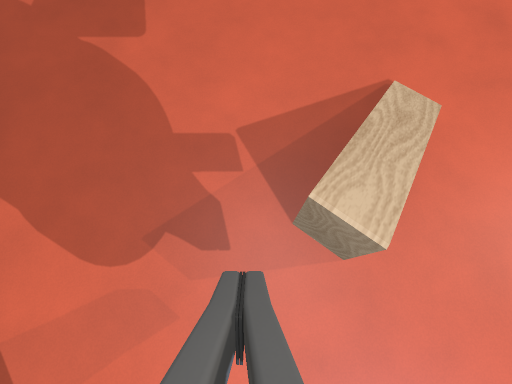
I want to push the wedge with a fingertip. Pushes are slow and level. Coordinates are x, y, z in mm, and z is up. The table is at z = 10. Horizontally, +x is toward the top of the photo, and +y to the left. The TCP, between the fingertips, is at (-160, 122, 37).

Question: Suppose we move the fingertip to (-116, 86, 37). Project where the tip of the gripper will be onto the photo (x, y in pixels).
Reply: (329, 178)

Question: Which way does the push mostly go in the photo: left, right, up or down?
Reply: up

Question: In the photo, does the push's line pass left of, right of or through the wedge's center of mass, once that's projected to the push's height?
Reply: Left of it

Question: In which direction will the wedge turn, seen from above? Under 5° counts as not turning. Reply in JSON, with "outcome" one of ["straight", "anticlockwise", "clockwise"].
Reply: {"outcome": "clockwise"}

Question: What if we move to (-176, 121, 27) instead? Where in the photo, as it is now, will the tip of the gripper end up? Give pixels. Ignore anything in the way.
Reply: (245, 335)

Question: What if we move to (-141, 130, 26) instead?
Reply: (225, 242)

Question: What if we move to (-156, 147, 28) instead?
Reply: (182, 279)
